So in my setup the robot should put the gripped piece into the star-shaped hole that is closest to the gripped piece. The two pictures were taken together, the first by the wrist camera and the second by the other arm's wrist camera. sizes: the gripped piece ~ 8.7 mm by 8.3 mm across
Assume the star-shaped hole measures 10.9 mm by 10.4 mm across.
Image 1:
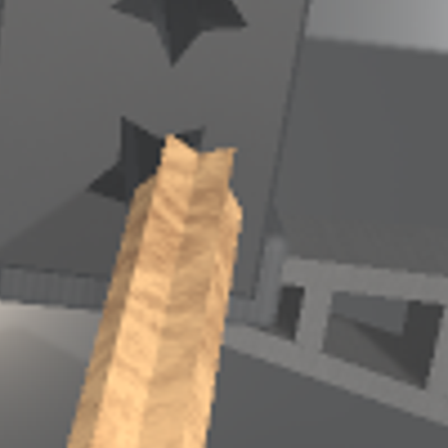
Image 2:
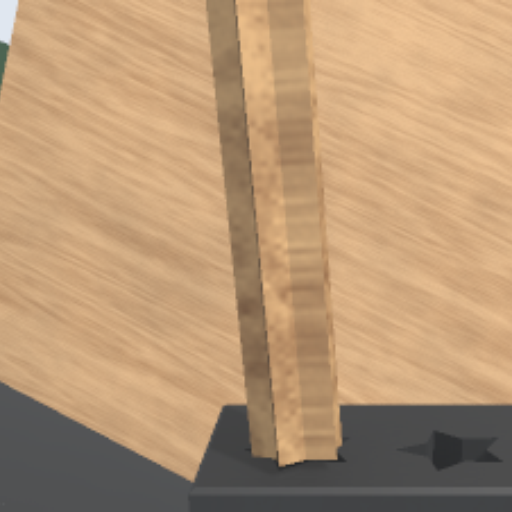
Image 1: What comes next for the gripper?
Swing the gripped piece's back end 8° to the right, pivoting on its tip. Roll it 2° anticlockwise, as seen from its back end. Move the gripped piece 3.0 mm to the left and 0.7 mm nearer to the camera. Then slide it straight in.

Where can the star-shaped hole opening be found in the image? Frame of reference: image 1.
[154, 177]

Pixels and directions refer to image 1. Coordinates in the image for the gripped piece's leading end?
[192, 183]

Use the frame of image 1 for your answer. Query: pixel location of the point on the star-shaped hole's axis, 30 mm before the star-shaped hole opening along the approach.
[169, 325]

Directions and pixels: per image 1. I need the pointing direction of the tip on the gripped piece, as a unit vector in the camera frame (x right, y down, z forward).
[0.10, -0.54, 0.83]

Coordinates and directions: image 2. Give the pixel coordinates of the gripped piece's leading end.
[300, 453]

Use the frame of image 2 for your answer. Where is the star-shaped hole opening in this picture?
[301, 449]

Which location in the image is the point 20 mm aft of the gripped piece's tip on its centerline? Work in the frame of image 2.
[281, 230]

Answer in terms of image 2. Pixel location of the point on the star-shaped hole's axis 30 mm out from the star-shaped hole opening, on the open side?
[288, 113]

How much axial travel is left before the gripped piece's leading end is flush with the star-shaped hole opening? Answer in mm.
0.8 mm

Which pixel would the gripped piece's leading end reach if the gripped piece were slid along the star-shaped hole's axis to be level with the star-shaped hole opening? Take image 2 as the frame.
[300, 461]

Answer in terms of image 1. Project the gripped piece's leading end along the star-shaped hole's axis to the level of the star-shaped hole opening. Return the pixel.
[192, 180]
